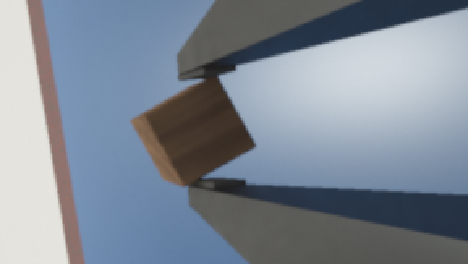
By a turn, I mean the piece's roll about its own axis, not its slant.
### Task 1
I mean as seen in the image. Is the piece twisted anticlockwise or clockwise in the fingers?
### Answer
anticlockwise
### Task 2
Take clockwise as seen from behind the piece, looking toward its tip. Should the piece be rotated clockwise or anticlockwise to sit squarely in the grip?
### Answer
clockwise
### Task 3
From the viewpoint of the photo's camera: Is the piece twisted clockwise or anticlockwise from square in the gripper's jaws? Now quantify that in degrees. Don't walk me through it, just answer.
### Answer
anticlockwise, 24.2°
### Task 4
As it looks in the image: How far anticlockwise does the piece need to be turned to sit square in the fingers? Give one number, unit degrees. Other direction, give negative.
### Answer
-24.2
